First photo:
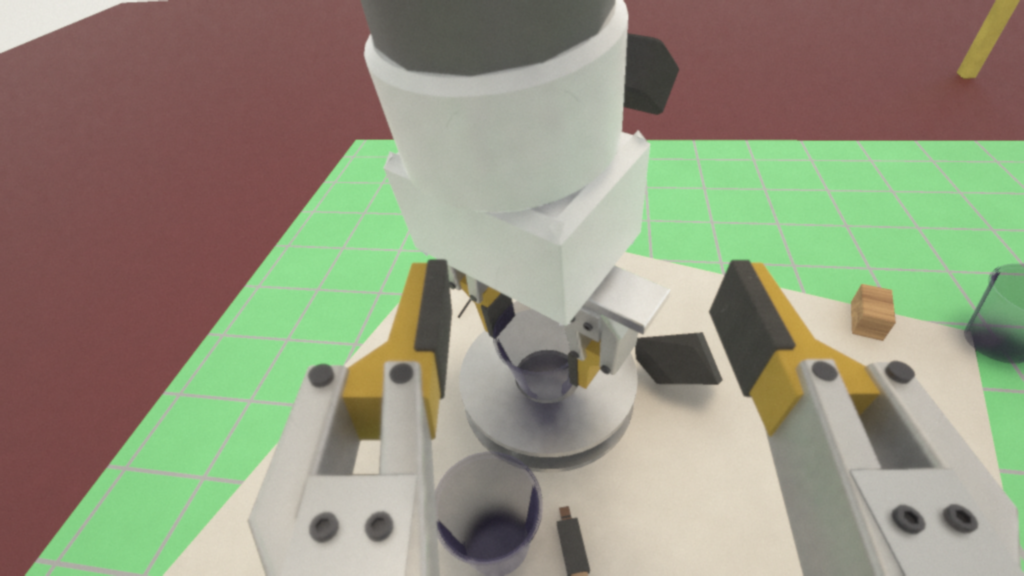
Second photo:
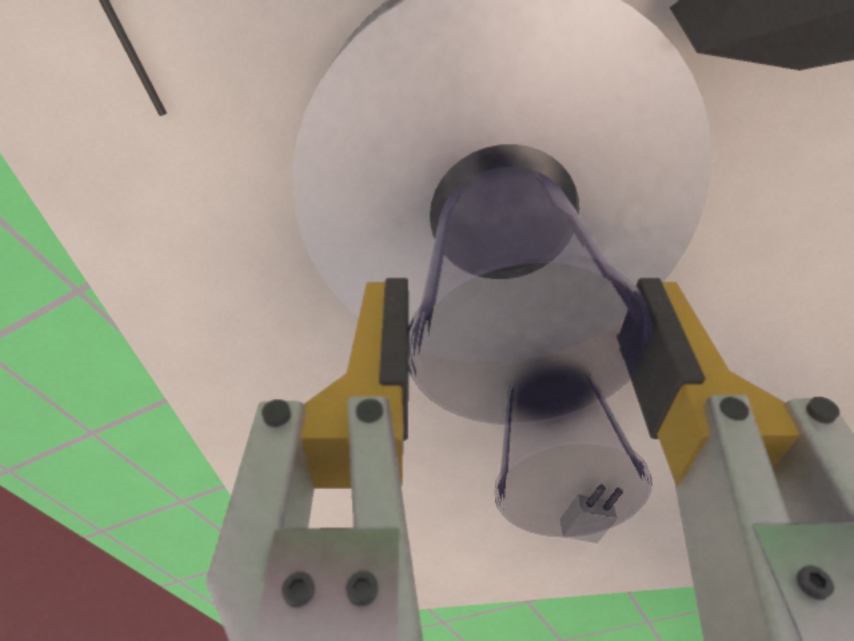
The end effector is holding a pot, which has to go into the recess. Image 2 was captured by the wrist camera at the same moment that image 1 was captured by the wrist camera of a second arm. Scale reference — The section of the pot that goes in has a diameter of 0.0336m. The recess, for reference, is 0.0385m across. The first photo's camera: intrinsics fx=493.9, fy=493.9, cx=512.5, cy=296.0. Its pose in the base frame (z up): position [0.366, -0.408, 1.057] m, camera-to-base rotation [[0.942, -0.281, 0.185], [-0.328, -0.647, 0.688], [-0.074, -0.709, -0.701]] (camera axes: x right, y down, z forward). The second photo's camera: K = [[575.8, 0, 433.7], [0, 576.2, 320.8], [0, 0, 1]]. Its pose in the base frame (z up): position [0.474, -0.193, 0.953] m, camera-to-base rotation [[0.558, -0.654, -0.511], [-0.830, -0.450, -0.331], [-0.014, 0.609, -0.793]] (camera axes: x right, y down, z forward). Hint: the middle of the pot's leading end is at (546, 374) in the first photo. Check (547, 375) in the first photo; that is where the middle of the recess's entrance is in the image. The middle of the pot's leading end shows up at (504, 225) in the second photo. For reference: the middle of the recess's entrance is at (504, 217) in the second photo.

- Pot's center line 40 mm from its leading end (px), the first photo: (540, 336)
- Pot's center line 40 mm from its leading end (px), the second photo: (524, 339)
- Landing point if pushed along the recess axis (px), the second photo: (503, 221)
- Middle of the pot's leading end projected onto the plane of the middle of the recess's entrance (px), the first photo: (546, 376)

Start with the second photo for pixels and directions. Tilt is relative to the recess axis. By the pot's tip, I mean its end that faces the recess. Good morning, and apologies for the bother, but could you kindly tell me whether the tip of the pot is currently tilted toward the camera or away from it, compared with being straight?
Toward

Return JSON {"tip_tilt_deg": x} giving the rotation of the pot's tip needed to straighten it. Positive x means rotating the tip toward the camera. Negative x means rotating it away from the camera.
{"tip_tilt_deg": -8}
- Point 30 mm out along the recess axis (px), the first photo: (546, 342)
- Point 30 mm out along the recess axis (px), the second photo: (515, 281)

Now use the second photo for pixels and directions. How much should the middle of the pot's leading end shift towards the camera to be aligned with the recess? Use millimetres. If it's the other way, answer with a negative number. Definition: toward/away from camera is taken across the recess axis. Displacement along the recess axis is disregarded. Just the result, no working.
+1.2

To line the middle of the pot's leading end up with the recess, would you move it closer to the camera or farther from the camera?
Closer
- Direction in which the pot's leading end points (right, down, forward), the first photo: [0.12, 0.61, 0.78]
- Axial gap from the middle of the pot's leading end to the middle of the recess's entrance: 2.3 mm
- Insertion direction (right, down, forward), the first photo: [0.07, 0.71, 0.70]

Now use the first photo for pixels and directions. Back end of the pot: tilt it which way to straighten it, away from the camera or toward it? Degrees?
Away from the camera, 7°

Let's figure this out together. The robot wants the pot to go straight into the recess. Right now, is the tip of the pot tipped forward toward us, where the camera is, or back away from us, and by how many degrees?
Back away from us, 7 degrees.
